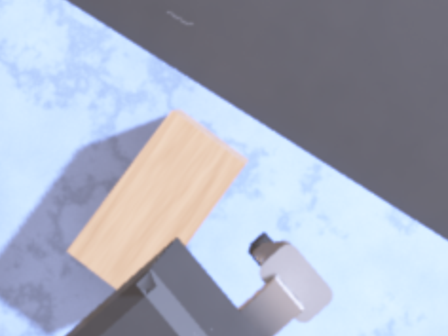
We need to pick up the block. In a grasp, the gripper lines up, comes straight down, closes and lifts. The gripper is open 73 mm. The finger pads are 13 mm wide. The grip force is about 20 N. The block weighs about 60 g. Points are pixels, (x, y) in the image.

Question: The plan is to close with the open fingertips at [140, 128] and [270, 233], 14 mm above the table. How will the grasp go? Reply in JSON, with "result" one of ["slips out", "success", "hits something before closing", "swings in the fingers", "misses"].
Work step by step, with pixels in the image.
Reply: Way in: clear.
The fingers overlap it by 22 mm from their tips.
Width at the pads: 39 mm
Once gripped, the pads press on it head-on.
Weight: about 60 g
Center of mass: [162, 203], 19 mm horizontally from the middle of where it's gripped
The pads can hold that.
Answer: {"result": "success"}
